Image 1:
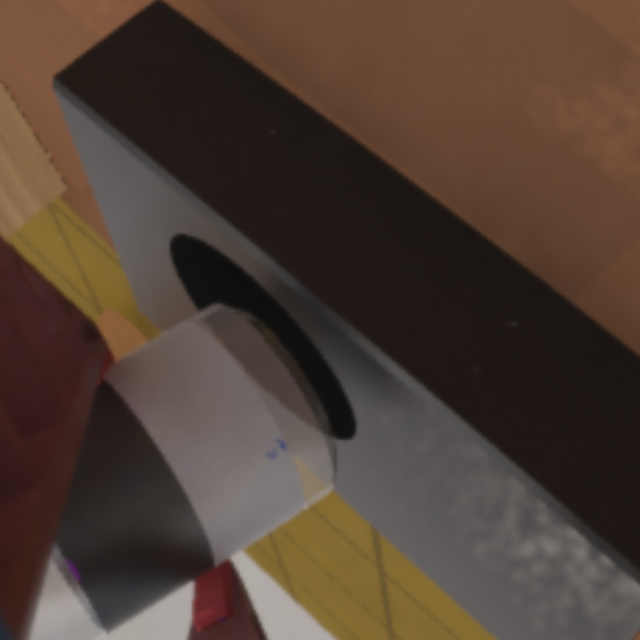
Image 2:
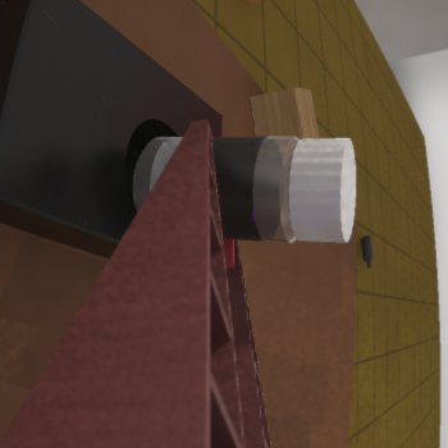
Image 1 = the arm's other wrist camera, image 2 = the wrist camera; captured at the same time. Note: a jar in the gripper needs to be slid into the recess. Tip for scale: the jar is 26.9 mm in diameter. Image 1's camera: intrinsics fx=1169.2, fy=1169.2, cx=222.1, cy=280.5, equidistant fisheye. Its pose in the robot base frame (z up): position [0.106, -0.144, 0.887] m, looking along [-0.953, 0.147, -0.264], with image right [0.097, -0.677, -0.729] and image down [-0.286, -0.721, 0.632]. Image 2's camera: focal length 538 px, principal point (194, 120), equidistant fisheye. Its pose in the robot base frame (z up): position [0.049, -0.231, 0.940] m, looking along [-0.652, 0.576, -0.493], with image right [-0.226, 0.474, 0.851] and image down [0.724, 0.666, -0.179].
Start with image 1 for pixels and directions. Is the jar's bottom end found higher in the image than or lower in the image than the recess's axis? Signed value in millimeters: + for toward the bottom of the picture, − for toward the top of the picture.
6.8

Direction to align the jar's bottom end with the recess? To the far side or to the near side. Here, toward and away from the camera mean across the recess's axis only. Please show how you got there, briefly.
Image 1: leading end at (281, 392), recess at (260, 339)
Image 2: leading end at (154, 185), recess at (161, 176)
Let g be the gap along the axis, d the offset away from image 1's camera, and s the offset downward in image 1
s ≈ 6.8 mm
In image 1 it looks 2.3 mm out along the axis: 0.97 g + 0.25 d - 0.01 s = 2.3
In image 2 it looks 2.1 mm across the axis (down is positive): -0.69 d - 0.72 s = 2.1
Solving: g = 5.1 mm, d = -10.1 mm
Answer: Far side
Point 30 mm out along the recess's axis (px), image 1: (89, 491)
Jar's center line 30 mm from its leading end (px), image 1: (71, 520)
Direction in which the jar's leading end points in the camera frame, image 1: [0.83, -0.48, 0.29]
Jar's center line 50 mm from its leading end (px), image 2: (332, 190)
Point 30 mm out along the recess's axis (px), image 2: (250, 162)
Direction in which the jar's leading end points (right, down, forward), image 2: [-0.91, 0.02, 0.42]
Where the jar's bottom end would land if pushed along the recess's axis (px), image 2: (139, 187)
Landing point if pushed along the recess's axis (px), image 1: (311, 365)
